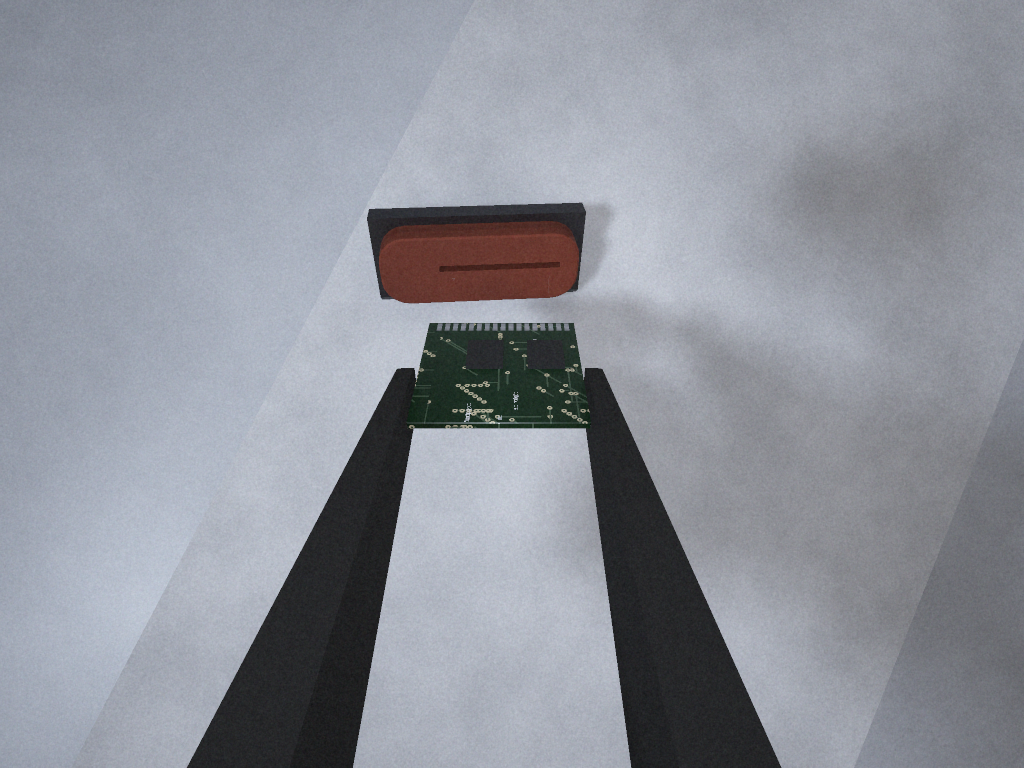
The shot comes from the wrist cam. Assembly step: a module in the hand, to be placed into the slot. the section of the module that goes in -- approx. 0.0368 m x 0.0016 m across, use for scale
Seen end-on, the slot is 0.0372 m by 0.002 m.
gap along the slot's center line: 35.6 mm
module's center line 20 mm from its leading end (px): [500, 369]
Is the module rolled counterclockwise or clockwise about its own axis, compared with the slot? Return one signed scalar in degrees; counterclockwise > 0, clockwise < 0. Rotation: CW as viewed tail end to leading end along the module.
+0.4
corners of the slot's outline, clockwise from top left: [439, 266], [560, 261], [559, 267], [439, 271]
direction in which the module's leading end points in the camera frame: [0.00, -0.59, 0.81]
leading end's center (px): [501, 325]
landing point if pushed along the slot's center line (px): [492, 253]
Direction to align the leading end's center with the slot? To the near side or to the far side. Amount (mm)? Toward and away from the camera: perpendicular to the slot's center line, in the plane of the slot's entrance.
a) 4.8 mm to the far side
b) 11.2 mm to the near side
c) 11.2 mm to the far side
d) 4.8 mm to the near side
a
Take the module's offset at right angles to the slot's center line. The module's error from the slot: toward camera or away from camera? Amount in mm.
Toward camera, 4.8 mm.
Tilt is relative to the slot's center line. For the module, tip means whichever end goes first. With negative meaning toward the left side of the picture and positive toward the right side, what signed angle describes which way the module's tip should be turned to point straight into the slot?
-4.4°
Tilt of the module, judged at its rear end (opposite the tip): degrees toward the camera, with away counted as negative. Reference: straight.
7.4°
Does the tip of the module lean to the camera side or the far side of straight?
It leans to the far side, by 7.4°.
